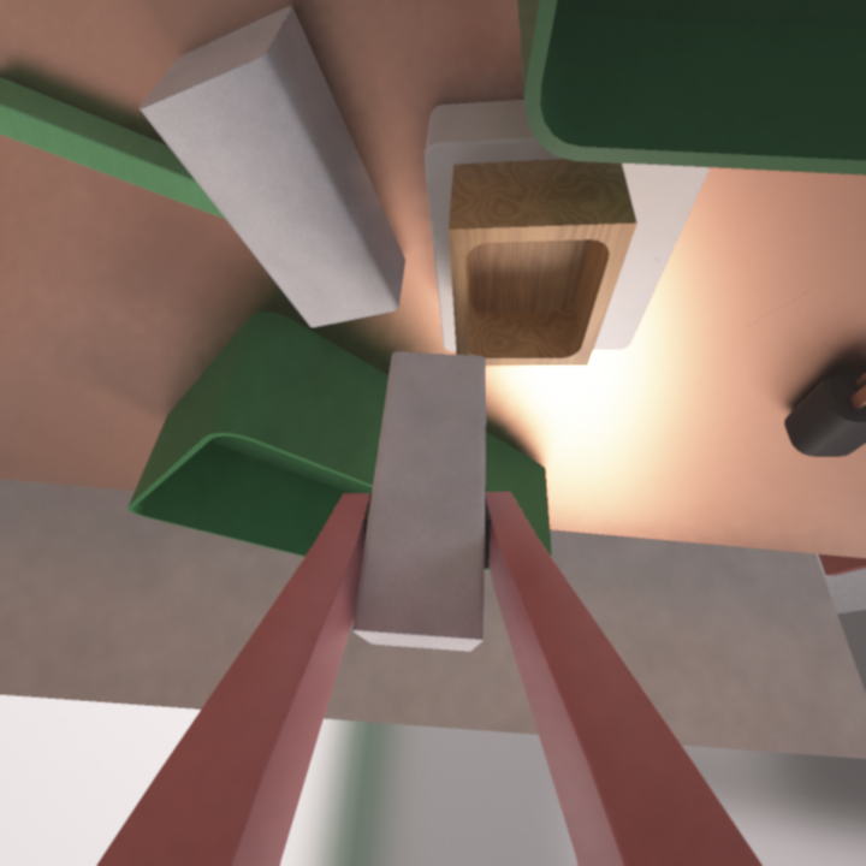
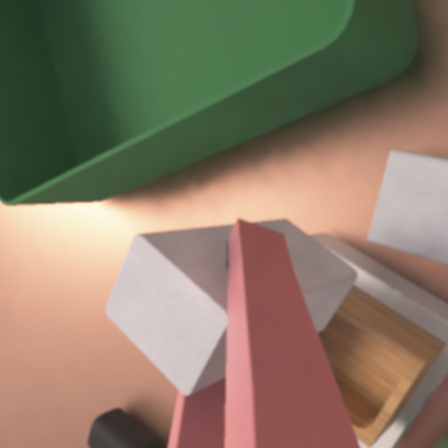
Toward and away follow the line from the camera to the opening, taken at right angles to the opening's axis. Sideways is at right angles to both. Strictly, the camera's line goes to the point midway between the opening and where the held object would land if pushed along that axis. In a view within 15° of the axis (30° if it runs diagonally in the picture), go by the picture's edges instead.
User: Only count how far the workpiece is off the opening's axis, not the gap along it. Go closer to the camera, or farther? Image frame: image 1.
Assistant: Closer.
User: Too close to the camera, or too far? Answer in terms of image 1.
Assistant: Too far.
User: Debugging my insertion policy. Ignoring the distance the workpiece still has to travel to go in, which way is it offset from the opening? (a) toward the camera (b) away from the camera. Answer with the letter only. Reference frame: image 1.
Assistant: b
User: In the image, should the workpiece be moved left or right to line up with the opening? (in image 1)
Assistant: Right
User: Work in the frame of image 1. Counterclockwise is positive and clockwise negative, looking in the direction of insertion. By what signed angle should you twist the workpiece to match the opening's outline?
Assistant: +5°
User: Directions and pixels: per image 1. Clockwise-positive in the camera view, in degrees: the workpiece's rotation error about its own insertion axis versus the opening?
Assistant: 5°
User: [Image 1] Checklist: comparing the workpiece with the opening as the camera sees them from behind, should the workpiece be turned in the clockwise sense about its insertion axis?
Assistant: No
